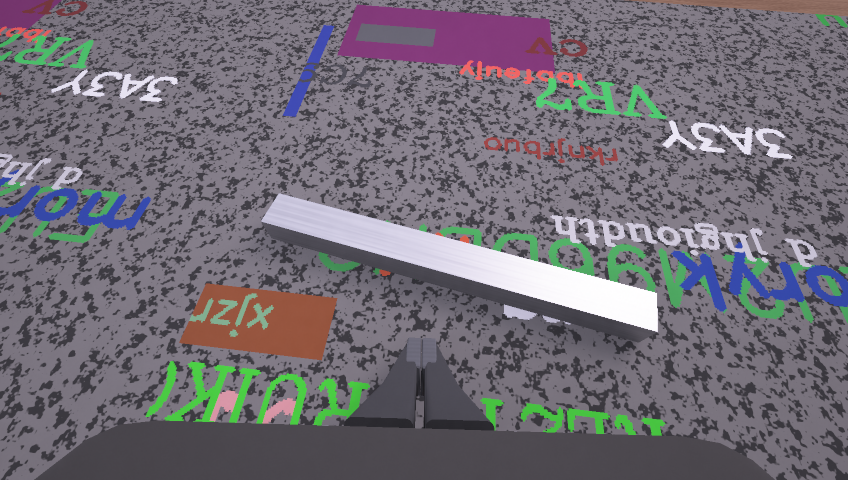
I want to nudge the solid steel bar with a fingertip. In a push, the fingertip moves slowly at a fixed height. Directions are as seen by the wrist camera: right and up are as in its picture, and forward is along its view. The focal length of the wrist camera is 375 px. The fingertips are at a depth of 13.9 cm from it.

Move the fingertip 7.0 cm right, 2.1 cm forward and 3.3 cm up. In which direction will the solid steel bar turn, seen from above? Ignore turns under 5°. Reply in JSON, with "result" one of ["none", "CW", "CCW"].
{"result": "CCW"}
